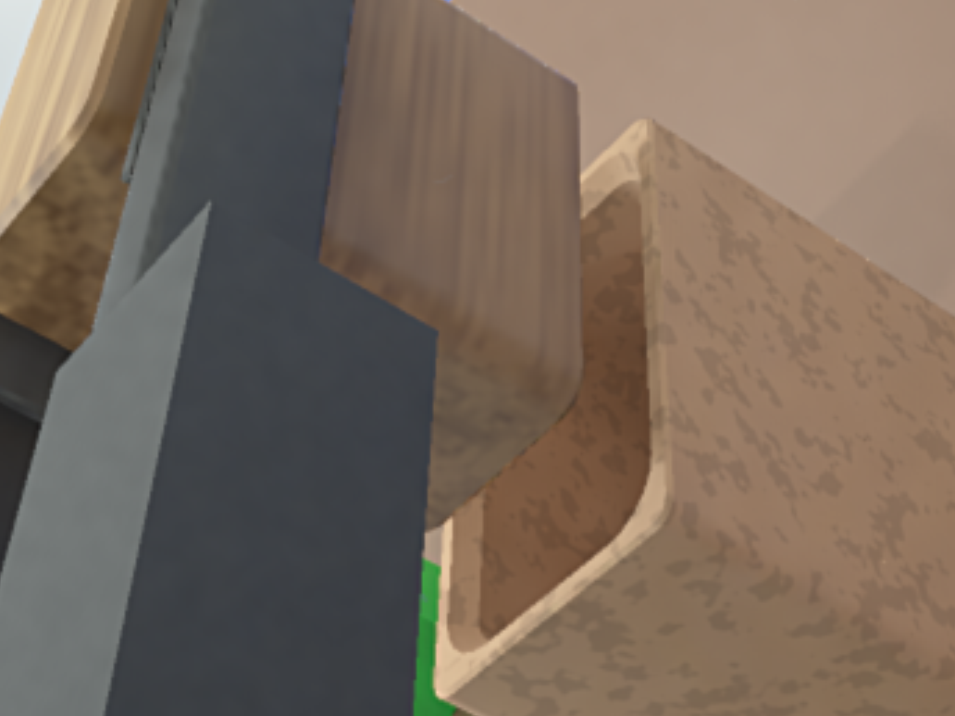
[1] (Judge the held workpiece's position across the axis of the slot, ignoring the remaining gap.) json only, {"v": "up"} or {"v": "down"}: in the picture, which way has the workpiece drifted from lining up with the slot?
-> {"v": "up"}
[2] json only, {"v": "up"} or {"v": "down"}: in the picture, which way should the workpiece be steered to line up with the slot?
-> {"v": "down"}
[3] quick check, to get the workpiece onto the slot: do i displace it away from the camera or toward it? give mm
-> away from the camera, 3.2 mm
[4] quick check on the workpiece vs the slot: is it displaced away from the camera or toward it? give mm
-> toward the camera, 3.2 mm
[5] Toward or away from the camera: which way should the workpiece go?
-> Away from the camera
